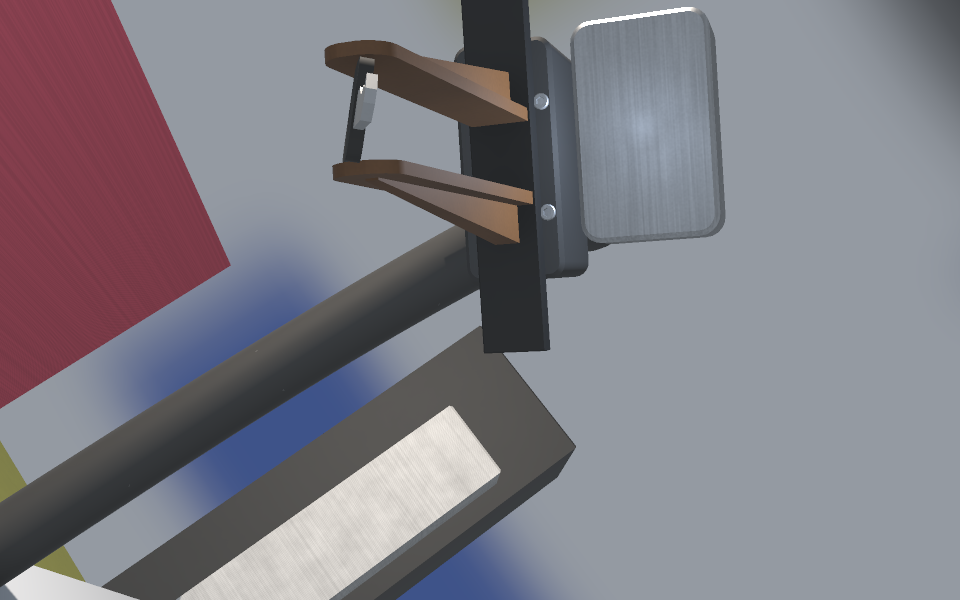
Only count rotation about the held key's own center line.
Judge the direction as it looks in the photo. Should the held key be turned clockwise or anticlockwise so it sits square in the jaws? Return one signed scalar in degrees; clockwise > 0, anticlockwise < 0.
-12

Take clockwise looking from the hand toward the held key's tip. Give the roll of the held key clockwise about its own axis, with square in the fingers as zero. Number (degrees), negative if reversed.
-12
